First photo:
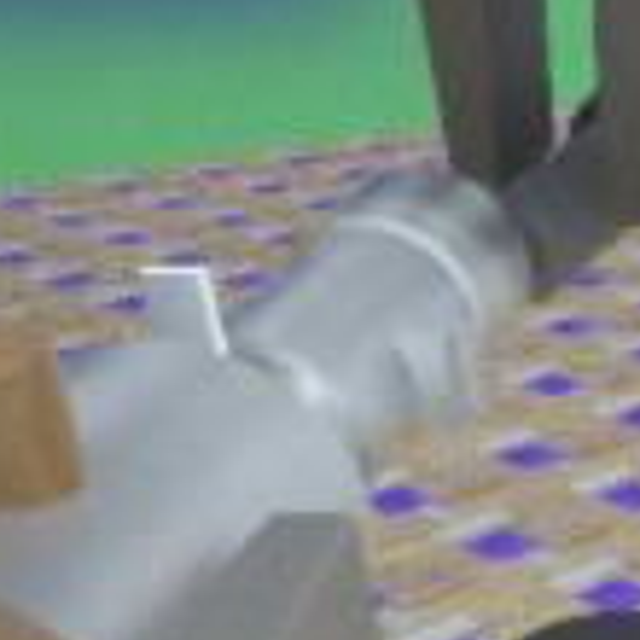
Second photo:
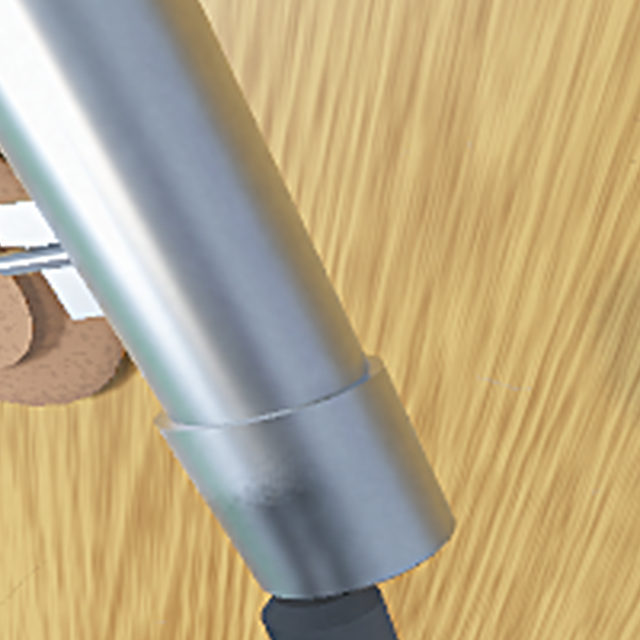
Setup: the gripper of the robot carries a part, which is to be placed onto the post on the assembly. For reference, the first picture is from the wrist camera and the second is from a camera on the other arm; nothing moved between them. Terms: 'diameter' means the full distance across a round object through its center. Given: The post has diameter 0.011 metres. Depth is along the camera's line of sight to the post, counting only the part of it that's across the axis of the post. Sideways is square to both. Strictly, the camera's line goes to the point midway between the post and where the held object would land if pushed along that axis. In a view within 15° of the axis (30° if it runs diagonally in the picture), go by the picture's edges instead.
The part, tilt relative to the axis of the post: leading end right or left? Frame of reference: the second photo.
Right
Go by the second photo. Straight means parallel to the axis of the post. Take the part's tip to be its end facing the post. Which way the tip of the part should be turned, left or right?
It should be turned to the left.
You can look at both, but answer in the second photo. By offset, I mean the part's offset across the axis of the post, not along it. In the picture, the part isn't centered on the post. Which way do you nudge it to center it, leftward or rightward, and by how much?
Leftward, 4.9 mm
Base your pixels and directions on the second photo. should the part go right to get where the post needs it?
no
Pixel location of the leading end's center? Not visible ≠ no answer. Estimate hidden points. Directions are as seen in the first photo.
[436, 261]
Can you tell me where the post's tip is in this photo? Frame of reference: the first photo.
[509, 255]
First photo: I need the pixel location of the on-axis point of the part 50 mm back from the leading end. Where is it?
[213, 489]
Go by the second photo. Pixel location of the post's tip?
[316, 589]
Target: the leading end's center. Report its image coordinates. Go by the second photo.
[361, 551]
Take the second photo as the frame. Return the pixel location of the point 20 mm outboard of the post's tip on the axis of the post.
[230, 379]
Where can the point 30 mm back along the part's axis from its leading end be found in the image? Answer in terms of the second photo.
[165, 192]
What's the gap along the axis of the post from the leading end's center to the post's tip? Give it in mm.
4.0 mm
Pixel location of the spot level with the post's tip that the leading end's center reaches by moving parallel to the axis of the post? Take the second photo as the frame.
[374, 588]
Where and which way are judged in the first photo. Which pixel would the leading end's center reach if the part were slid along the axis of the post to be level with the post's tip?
[454, 248]
